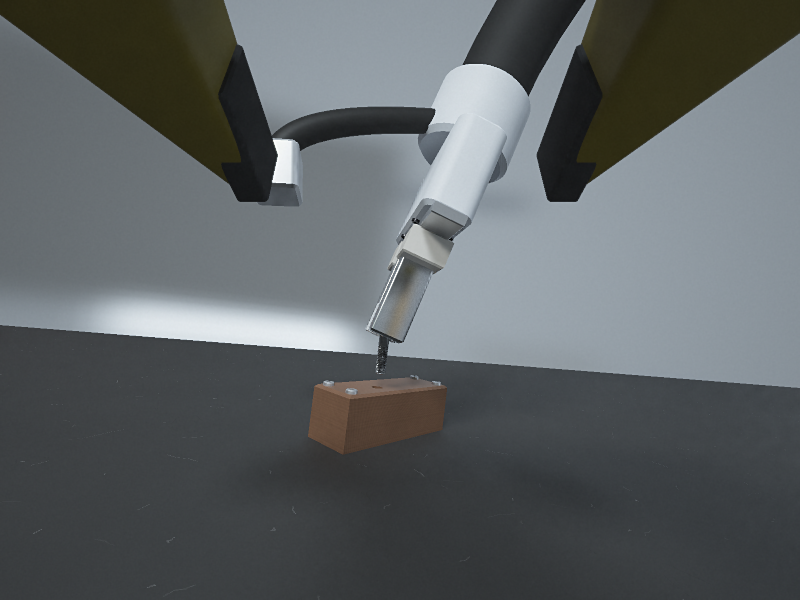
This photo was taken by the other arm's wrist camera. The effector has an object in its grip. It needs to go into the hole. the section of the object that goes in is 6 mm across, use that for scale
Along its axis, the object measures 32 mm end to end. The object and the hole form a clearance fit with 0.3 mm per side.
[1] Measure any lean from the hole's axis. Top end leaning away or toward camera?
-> toward
